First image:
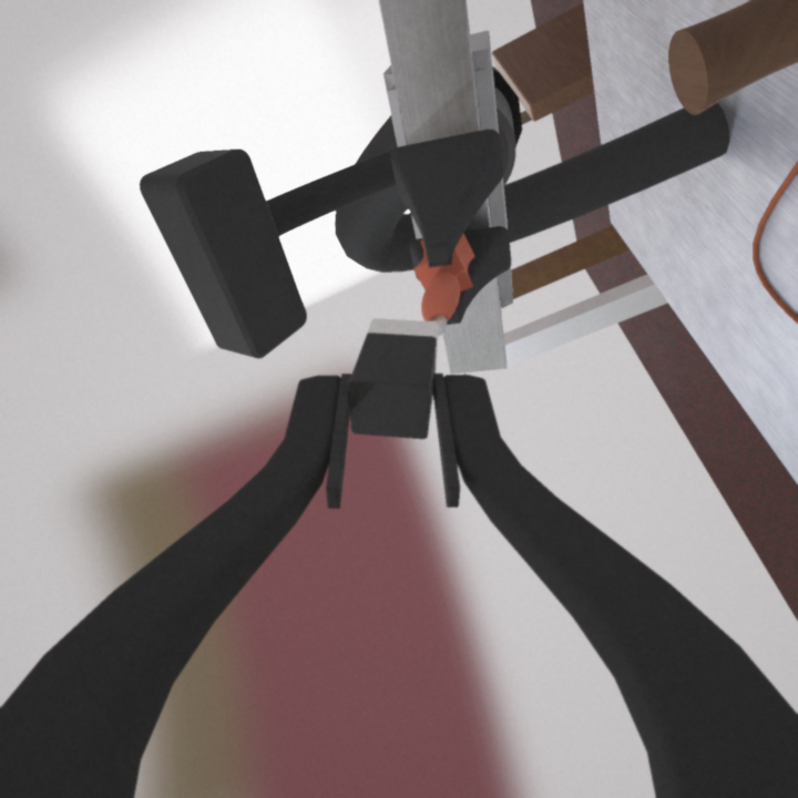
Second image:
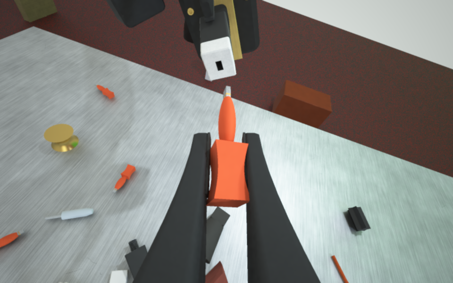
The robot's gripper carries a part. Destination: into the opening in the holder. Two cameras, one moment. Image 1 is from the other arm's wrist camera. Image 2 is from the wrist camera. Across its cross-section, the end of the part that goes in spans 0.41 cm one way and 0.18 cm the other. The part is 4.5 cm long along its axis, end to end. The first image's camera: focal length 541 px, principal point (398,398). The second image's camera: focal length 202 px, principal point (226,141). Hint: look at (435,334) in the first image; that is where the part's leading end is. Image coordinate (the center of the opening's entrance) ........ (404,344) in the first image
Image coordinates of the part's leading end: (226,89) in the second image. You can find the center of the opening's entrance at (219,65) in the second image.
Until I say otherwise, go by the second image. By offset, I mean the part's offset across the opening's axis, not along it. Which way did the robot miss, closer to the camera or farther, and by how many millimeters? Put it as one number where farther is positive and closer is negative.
+6 mm
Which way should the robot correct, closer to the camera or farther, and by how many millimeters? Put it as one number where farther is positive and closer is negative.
-6 mm
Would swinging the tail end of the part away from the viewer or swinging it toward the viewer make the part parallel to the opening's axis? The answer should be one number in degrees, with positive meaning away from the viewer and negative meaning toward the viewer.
-1
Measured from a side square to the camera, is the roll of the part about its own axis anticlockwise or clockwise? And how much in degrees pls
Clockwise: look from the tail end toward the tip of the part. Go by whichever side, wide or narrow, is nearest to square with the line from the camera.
Hard to tell from this view: somewhere between 32 degrees clockwise and 3 degrees clockwise. I'd look again from closer, or from another side.
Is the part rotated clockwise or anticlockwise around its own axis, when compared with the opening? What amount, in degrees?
29 degrees clockwise
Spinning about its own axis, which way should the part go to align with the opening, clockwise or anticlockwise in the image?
It should go anticlockwise.
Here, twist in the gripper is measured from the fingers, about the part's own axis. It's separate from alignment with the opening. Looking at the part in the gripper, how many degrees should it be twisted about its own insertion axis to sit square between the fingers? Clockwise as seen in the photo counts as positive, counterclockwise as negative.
-17°
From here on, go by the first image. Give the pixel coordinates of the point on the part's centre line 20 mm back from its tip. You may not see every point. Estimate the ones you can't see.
(441,290)
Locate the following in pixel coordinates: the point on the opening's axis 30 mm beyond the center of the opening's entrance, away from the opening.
(418,287)
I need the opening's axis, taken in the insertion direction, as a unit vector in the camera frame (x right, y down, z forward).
[-0.12, 0.56, -0.82]
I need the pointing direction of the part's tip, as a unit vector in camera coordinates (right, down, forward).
[-0.13, 0.63, -0.76]
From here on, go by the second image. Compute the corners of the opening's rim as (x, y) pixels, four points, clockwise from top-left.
(215,61), (221,60), (223,69), (218,70)
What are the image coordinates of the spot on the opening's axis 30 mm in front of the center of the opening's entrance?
(225,129)
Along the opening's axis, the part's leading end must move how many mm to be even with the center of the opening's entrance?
7 mm
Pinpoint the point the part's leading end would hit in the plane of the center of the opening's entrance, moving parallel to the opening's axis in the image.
(225,76)
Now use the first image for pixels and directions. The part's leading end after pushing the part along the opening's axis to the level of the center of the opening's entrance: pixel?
(432,350)
